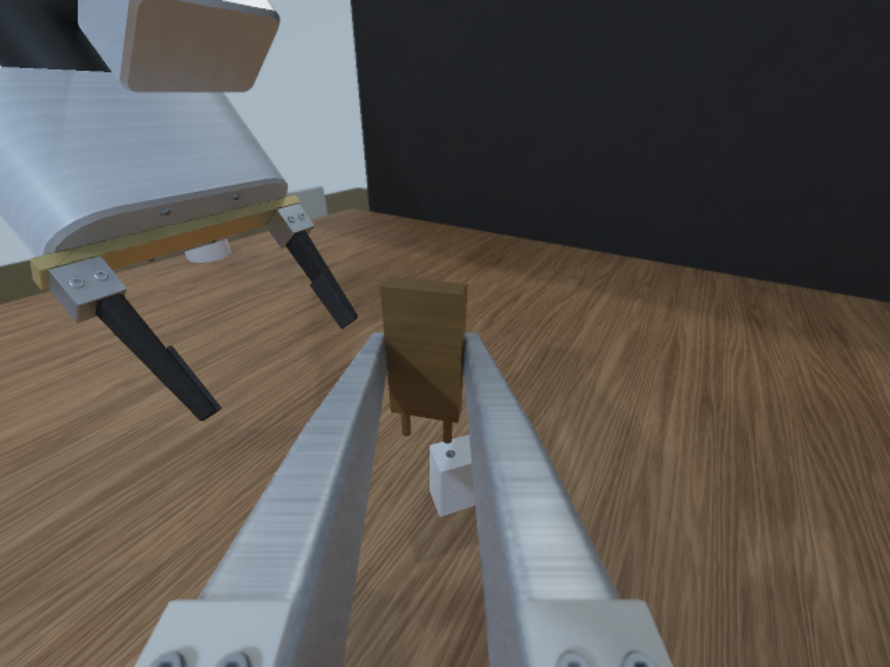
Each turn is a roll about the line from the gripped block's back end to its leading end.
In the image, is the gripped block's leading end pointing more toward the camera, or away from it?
Away

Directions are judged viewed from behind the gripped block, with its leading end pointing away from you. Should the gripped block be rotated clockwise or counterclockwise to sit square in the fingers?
Counterclockwise

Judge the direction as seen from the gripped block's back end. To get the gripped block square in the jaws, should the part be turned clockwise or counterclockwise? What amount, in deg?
Counterclockwise, 13°
